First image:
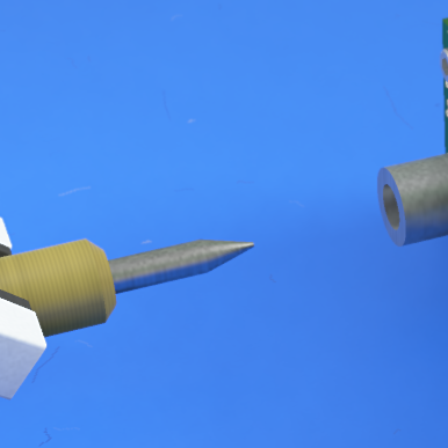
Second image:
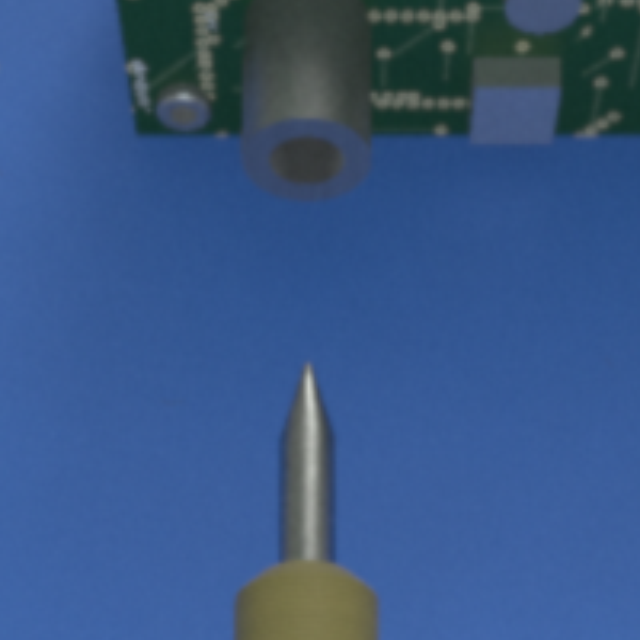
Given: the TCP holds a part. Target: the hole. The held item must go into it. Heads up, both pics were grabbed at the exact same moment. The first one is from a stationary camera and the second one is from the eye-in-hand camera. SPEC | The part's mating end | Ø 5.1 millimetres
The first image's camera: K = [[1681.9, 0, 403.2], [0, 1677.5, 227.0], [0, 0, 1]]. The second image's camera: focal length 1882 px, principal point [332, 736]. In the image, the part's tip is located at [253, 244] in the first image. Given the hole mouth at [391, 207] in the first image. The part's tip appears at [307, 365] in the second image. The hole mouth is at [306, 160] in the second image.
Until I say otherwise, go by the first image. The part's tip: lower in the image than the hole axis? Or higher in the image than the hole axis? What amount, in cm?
lower, 0.08 cm

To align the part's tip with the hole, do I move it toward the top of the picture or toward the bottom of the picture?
up
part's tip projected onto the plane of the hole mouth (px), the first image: [391, 212]
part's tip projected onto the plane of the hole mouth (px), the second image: [309, 166]

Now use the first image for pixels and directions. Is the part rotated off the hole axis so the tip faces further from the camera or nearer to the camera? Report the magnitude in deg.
0°
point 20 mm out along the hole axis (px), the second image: [305, 344]
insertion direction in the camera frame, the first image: [0.93, -0.22, 0.29]
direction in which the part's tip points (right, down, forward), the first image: [0.93, -0.22, 0.29]
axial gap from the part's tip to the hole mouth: 2.17 cm
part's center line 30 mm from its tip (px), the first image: [50, 291]
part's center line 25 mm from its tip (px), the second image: [306, 618]
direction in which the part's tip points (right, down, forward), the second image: [0.00, -0.93, 0.36]
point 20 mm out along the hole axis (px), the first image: [263, 236]

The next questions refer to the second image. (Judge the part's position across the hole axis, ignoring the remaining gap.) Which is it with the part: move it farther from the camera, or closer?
Move it closer to the camera, 0.9 mm.

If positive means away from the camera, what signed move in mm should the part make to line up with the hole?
-0.9 mm
